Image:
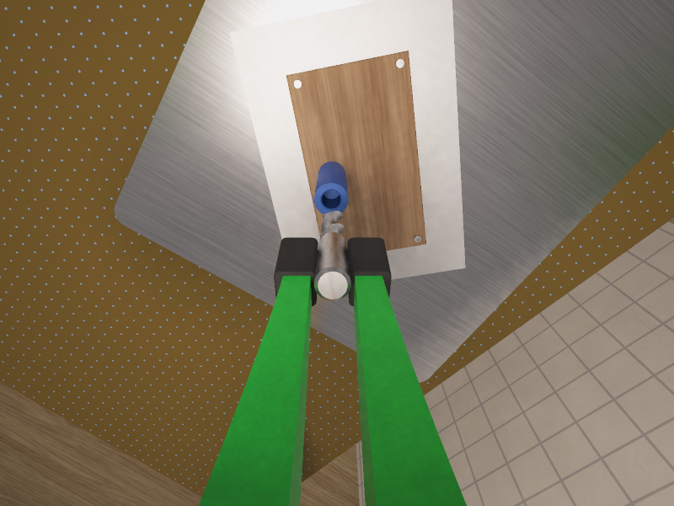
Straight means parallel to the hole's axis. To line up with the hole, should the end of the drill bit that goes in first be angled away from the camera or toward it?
toward
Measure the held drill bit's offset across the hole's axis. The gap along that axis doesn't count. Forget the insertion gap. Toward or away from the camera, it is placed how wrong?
Too much toward the camera
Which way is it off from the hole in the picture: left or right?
Right
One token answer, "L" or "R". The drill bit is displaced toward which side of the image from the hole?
R
